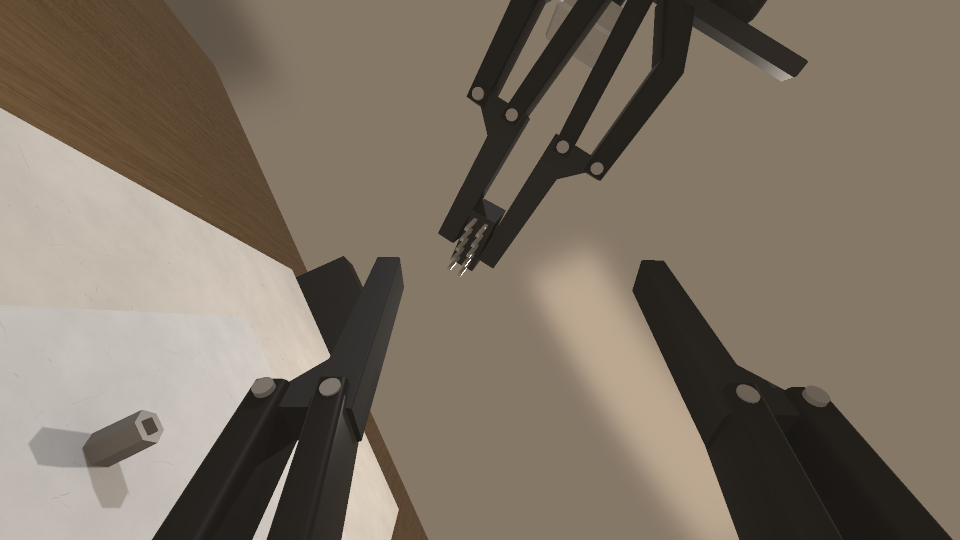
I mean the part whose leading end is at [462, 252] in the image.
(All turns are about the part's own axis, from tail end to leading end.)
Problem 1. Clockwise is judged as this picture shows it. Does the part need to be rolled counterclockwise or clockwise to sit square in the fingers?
Clockwise

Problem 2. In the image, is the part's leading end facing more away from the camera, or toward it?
Toward
